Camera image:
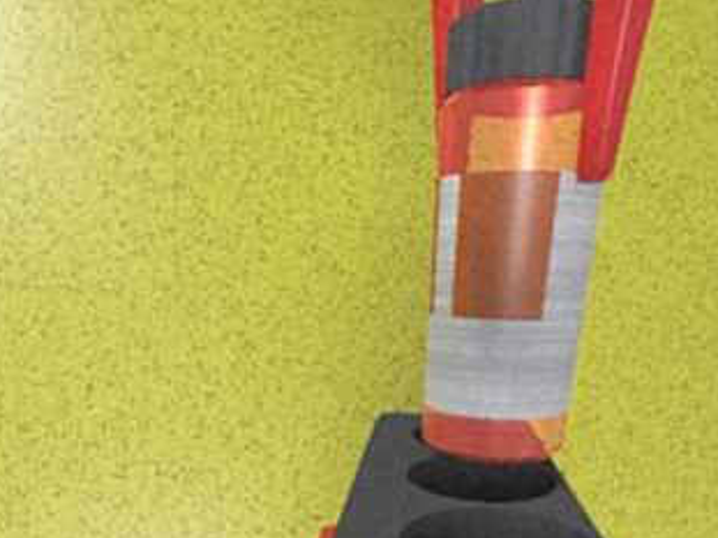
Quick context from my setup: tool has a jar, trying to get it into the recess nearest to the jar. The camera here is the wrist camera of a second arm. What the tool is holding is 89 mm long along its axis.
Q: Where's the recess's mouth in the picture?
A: (480,476)
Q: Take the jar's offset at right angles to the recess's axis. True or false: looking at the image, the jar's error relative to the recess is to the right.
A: True
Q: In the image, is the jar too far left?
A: No
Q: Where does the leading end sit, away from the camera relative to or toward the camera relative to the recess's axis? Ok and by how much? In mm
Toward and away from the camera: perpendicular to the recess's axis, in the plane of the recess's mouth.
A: away, 13.4 mm
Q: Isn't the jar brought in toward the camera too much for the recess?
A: No
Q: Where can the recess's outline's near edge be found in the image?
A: (477,502)
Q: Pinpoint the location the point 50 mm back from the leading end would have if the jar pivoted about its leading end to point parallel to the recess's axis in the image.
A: (511,240)
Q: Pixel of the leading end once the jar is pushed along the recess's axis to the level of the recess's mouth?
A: (489,461)
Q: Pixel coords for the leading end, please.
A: (491,445)
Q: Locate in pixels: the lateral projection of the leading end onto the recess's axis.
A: (482,458)
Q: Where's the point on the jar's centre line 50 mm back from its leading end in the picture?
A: (511,240)
